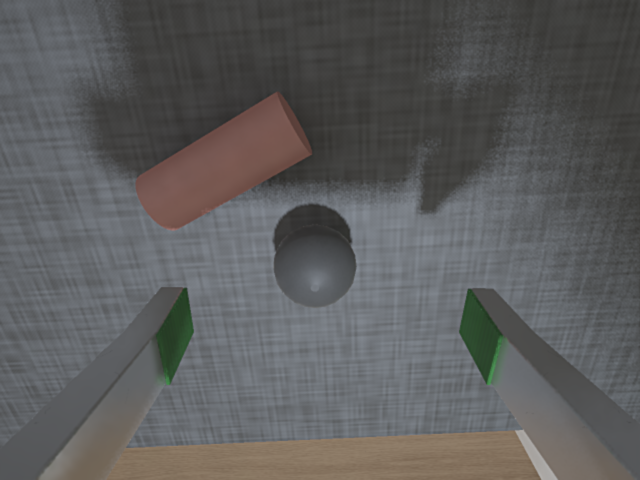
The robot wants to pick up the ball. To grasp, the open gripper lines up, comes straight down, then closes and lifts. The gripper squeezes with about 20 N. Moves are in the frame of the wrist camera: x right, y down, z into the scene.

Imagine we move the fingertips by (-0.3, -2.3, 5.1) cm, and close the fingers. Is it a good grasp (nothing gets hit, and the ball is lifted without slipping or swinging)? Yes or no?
Yes

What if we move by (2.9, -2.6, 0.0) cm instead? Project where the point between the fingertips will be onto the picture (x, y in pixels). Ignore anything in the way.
(409, 236)

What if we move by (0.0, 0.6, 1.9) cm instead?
(326, 316)

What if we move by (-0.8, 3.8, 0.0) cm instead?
(304, 417)

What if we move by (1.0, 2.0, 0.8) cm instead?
(353, 361)

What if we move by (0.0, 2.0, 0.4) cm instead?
(327, 363)

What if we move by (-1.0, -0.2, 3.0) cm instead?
(304, 293)

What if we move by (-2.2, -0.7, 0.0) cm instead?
(265, 290)
